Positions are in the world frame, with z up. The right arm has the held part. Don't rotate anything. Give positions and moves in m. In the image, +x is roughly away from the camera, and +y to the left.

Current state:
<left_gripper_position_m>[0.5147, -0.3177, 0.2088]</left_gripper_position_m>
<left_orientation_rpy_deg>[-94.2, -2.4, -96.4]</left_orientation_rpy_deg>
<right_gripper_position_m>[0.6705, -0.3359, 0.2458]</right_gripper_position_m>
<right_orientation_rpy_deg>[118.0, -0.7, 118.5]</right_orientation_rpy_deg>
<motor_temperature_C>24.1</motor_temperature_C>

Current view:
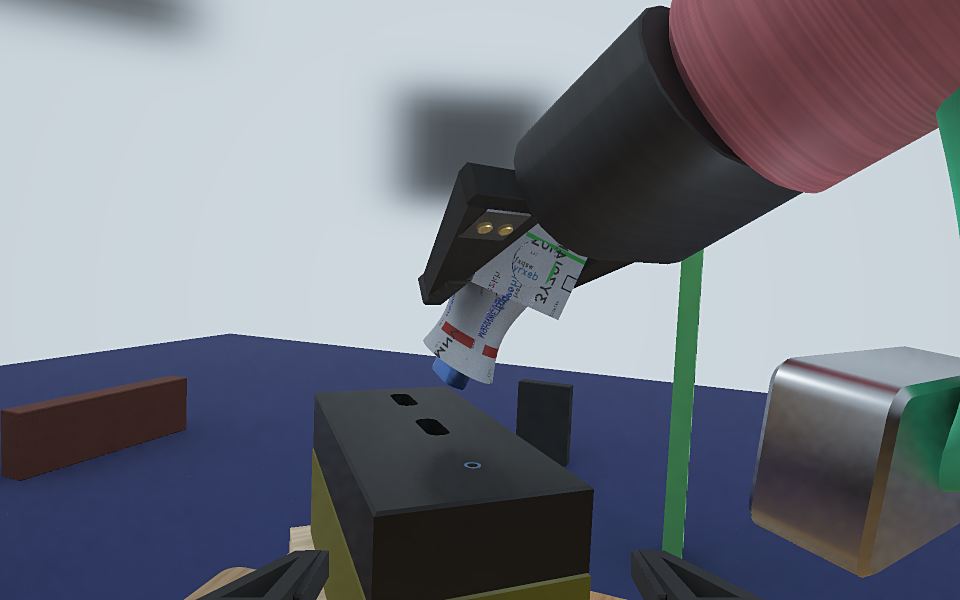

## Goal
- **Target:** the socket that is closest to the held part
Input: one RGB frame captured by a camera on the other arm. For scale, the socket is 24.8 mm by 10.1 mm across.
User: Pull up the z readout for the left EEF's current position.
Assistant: 0.2088
